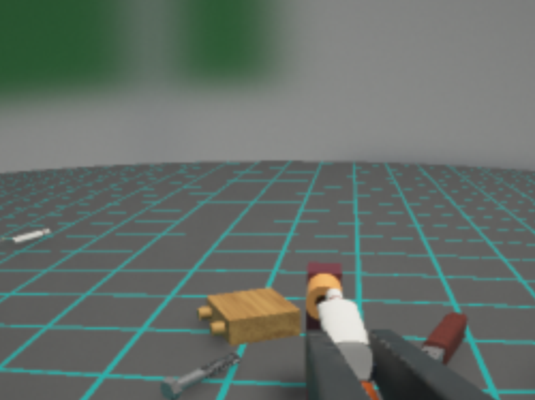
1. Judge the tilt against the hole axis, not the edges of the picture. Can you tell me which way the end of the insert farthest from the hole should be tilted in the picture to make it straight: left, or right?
Left
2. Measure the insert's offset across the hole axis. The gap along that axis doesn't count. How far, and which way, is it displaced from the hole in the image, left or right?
3.1 mm right
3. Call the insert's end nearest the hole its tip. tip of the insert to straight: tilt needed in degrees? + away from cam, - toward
+4°
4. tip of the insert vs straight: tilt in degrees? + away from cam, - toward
-4°
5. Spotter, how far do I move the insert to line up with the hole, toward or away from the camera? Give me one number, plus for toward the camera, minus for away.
-3.0 mm
